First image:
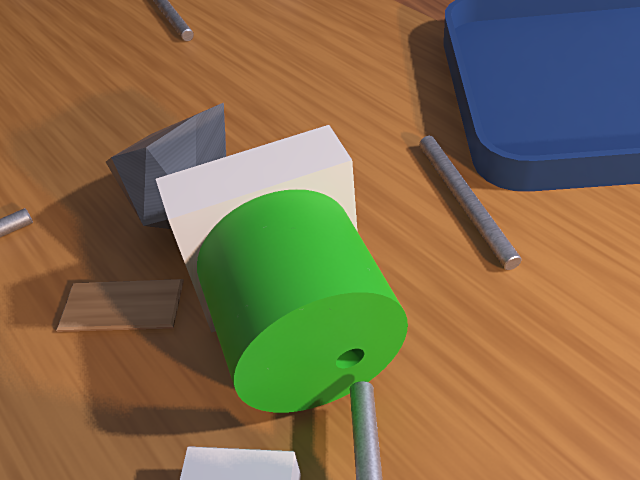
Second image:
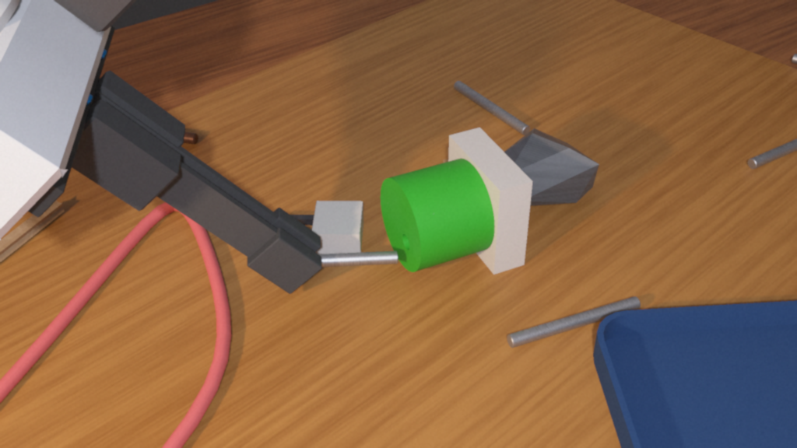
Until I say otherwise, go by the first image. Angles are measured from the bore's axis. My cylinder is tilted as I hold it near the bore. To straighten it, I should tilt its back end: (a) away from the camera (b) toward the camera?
a
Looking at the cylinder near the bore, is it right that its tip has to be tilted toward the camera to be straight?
Yes
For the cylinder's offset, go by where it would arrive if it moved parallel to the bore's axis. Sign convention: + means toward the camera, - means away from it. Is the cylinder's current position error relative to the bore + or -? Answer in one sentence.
The error is -.
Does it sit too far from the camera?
Yes.
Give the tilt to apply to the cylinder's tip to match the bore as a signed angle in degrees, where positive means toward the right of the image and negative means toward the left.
-18°
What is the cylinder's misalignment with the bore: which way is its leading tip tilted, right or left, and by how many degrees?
Right, 18 degrees
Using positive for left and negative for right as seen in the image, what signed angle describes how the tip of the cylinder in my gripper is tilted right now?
-18°
